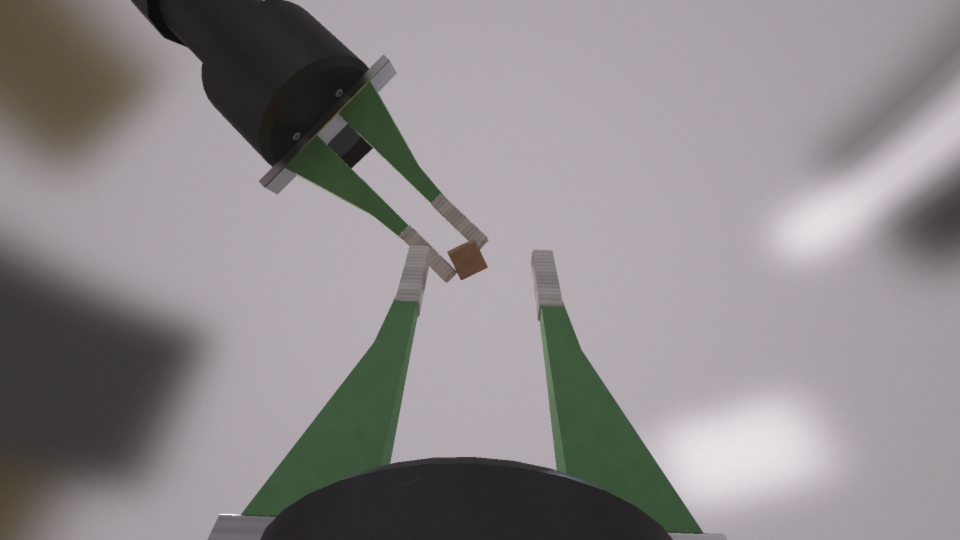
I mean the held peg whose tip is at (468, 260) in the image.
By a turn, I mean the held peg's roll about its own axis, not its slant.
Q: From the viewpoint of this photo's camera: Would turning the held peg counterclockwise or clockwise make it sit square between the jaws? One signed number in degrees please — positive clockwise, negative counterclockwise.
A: -19.8
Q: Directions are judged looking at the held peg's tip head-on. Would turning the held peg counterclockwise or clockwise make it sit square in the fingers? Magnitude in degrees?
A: 19.8° counterclockwise
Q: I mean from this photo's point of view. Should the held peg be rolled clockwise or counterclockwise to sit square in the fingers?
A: Counterclockwise
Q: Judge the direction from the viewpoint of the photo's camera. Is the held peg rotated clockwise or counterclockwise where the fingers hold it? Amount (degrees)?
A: 19.8° clockwise
